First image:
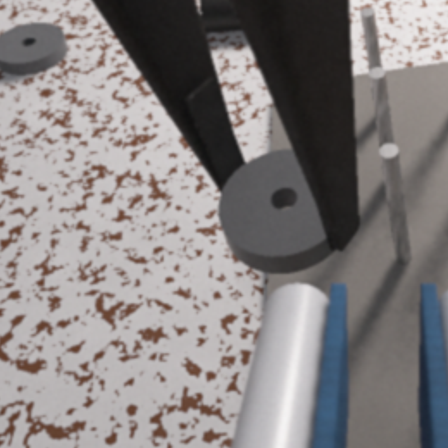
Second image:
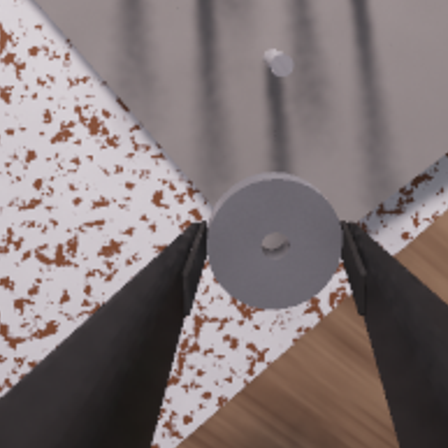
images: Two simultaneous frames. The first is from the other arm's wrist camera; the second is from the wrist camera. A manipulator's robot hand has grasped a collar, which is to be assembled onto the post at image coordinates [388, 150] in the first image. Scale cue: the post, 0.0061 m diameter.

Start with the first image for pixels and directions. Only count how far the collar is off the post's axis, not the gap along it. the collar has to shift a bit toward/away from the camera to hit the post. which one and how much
away, 28.6 mm
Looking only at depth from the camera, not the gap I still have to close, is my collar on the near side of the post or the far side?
It's on the near side.
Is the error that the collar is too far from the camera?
No
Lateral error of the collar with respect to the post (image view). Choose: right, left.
Left
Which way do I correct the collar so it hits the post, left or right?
right
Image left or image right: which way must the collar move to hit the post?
Image right
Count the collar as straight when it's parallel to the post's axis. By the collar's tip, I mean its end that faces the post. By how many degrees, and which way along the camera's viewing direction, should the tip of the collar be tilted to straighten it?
2.2° toward the camera
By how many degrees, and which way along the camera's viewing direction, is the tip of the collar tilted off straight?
2.2° away from the camera
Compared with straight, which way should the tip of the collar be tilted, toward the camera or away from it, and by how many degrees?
Toward the camera, 2.2°
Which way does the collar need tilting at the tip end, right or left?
Right
